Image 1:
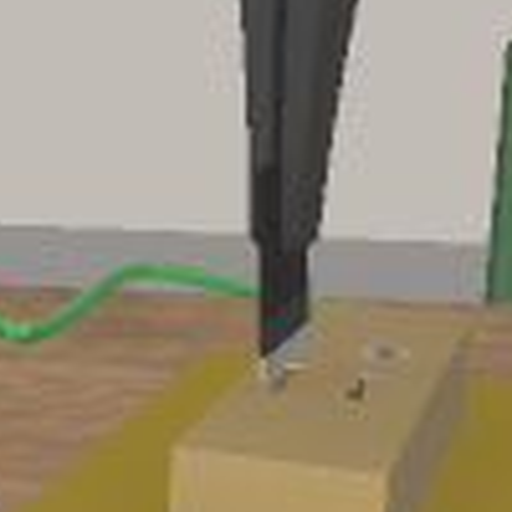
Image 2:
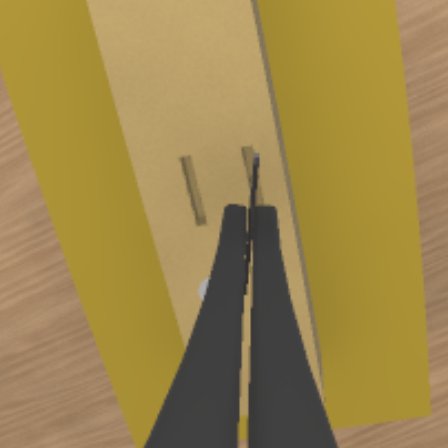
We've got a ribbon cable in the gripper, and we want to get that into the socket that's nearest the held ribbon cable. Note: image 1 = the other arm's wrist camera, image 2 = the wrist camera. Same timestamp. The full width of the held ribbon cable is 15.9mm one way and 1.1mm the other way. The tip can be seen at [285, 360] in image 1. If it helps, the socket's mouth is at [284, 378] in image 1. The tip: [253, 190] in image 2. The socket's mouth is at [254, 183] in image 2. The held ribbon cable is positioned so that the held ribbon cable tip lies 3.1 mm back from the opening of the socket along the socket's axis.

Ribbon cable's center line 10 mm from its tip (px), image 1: [284, 304]
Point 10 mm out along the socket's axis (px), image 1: [288, 319]
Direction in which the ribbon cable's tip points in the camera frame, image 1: [0.05, 0.92, 0.39]
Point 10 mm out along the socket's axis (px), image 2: [253, 208]
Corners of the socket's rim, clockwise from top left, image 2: [241, 148], [251, 146], [265, 216], [256, 218]
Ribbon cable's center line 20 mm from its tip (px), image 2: [251, 221]
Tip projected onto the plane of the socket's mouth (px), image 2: [253, 182]
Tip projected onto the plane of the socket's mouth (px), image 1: [284, 378]

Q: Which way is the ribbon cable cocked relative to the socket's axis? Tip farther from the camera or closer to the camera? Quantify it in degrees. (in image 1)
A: 13 degrees farther

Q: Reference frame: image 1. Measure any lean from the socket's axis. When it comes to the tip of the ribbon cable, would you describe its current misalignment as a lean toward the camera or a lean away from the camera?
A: Away

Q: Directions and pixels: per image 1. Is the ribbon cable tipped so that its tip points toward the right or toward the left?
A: Its tip points toward the right.

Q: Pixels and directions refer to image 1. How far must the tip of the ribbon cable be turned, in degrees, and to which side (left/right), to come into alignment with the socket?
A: 4 degrees, left

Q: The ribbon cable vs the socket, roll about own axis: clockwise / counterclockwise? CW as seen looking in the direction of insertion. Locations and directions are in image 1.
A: Clockwise

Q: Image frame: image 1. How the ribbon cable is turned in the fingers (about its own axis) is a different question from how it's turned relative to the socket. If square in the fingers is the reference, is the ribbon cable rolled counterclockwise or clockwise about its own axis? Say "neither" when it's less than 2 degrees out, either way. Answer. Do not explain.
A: Clockwise

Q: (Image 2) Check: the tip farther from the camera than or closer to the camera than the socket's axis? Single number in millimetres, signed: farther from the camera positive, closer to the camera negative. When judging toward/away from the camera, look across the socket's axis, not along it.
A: -0.1
